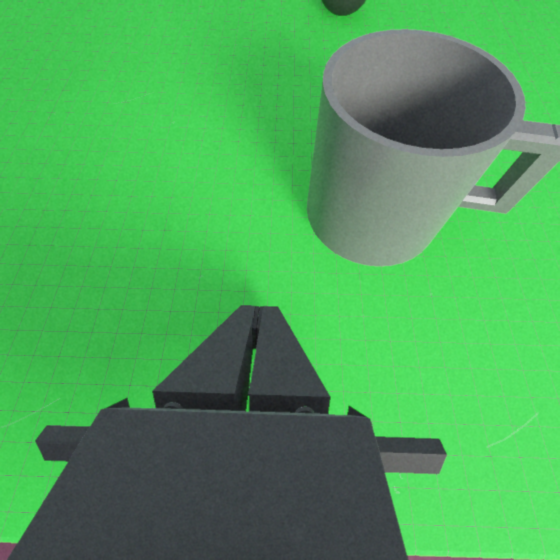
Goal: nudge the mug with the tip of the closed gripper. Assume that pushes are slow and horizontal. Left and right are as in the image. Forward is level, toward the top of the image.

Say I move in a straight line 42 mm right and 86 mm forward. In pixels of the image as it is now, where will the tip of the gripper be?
(333, 179)

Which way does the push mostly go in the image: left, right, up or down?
up

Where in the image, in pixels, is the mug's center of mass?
(398, 171)

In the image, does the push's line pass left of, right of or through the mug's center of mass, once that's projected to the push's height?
Left of it

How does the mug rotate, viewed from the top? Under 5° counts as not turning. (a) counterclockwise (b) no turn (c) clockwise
c

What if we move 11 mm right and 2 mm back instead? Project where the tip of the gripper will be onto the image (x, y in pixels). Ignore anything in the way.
(281, 319)

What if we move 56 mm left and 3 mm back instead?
(139, 321)
